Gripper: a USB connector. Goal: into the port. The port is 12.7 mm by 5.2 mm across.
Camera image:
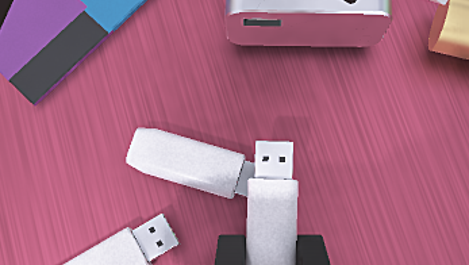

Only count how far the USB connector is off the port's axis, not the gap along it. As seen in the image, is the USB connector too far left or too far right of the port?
Too far right
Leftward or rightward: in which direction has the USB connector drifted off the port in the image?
Rightward
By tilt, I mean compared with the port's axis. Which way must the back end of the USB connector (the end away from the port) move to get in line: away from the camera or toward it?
Toward it
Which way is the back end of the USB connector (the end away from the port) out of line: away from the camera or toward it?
Away from the camera
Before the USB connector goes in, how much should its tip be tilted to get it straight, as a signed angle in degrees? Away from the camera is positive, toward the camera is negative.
+10.7°
